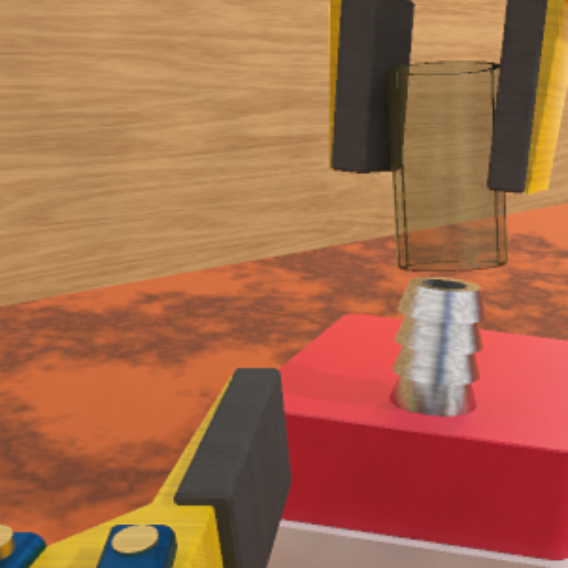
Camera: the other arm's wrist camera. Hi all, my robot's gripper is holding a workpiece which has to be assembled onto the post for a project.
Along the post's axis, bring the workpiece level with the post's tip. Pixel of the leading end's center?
x=451, y=283

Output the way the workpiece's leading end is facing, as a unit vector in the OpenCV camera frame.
[0.04, 0.98, 0.22]

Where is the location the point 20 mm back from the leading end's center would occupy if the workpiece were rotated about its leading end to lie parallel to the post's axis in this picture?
x=463, y=159

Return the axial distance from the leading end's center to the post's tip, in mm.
3.5 mm

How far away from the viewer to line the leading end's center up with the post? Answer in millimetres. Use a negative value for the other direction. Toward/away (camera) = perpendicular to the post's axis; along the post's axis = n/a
-1.4

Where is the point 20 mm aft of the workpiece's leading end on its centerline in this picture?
x=448, y=159

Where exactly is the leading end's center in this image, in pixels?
x=452, y=265

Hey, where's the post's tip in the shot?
x=444, y=284

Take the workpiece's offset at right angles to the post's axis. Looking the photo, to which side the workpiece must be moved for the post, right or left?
Left

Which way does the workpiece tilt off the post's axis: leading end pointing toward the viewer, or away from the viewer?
Toward

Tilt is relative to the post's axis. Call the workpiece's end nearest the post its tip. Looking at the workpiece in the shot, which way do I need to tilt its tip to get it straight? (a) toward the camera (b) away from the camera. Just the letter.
b

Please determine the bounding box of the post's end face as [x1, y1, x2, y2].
[409, 276, 480, 291]

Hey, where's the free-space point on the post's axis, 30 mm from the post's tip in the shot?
x=460, y=123

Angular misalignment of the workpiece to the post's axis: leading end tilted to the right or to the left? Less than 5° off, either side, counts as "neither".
Right

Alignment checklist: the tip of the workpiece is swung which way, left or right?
right
